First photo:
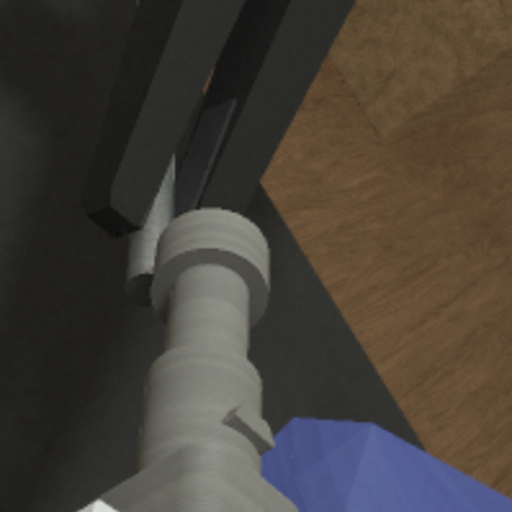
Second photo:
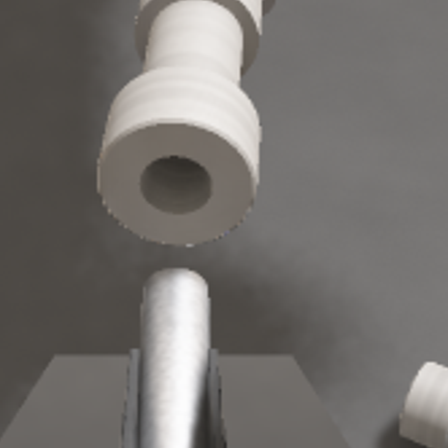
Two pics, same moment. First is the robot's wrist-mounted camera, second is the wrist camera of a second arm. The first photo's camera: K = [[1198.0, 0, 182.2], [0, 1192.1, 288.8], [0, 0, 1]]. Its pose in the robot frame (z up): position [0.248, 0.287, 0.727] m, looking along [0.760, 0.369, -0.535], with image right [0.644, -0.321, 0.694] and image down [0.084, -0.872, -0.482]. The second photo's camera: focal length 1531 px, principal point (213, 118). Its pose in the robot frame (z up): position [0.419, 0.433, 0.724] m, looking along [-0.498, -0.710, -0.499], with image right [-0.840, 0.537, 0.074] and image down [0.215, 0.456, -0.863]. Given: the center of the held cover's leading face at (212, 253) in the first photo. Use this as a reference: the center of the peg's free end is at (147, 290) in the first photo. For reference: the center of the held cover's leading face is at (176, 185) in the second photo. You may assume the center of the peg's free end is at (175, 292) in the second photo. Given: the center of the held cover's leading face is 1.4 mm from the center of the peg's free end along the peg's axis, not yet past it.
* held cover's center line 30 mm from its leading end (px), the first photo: (200, 429)
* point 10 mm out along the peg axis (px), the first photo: (145, 345)
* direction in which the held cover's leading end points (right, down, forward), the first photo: [0.06, -0.61, 0.79]
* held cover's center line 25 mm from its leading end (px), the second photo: (197, 31)
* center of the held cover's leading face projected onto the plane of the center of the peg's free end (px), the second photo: (175, 195)
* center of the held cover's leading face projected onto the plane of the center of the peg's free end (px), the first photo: (212, 246)
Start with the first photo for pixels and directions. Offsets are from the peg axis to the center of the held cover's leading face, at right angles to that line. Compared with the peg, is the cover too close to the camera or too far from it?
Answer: Too close
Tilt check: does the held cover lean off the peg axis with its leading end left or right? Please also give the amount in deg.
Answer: right, 3°
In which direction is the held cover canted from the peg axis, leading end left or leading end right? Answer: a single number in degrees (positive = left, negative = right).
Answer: -3
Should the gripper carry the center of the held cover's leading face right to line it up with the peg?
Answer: no
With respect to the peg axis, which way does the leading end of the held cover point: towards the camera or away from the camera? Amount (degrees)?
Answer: away, 3°
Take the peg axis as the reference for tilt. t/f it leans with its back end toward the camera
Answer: true
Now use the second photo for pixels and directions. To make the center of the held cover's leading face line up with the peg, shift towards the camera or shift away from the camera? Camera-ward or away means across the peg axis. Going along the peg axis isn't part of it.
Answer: away
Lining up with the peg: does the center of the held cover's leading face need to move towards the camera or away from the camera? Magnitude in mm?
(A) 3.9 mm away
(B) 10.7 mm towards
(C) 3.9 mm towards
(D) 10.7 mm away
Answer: D
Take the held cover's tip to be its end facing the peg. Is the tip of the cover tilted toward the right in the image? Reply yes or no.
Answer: no
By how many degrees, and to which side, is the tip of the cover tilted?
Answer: 4° to the left
